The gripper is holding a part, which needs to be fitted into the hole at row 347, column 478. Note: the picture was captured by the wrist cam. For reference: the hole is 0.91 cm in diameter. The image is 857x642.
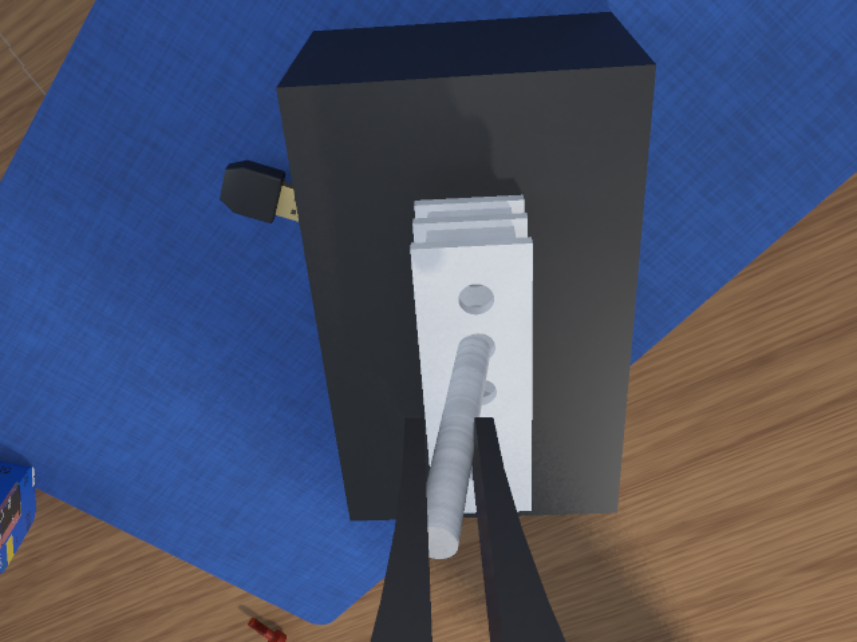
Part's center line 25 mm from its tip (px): (461, 412)
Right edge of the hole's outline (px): (495, 346)
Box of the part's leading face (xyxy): [458, 335, 490, 362]
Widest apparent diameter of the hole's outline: 34 px
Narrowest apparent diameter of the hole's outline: 28 px
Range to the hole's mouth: 20.7 cm
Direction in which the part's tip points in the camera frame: [0.16, -0.52, 0.84]
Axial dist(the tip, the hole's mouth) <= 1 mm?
No
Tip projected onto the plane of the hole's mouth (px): (473, 321)
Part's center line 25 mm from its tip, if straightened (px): (477, 414)
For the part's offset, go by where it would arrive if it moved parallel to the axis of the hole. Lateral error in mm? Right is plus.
-1.0 mm
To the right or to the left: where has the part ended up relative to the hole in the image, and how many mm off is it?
To the left, 1.0 mm
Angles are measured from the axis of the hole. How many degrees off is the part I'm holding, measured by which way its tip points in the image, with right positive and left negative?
8°
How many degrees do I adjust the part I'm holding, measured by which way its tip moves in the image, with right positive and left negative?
-8°
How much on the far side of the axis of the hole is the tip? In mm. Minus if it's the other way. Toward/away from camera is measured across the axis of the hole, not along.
-8.2
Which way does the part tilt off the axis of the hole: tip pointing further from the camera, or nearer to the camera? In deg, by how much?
1° further
